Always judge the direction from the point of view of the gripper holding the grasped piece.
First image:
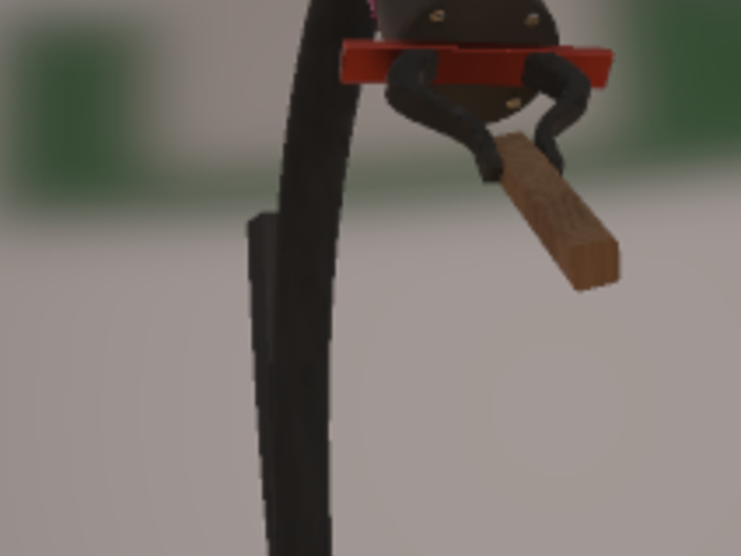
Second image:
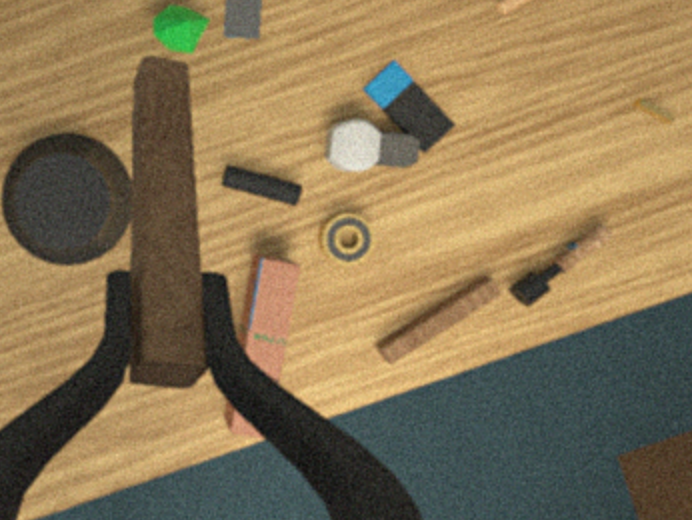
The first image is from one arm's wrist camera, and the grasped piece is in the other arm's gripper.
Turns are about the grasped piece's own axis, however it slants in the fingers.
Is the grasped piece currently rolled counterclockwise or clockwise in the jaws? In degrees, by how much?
clockwise, 13°
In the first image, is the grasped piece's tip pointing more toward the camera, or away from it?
toward
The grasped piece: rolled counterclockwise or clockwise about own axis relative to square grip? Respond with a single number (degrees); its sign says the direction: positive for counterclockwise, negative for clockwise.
-13
